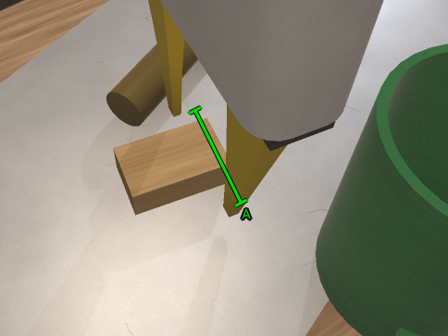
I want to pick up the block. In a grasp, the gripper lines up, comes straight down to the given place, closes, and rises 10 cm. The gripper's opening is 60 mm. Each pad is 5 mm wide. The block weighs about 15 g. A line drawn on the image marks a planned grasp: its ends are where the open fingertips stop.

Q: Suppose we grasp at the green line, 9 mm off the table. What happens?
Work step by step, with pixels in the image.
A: Open fingertips: [195, 110] and [241, 202]
Way in: clear.
The fingers overlap it by 8 mm from their tips.
Width at the pads: 29 mm
Once gripped, the pads press on it head-on.
Weight: about 15 g
Center of mass: [172, 165], 24 mm horizontally from the middle of where it's gripped
The pads can hold that.
Answer: It's held firmly, and lifts cleanly.
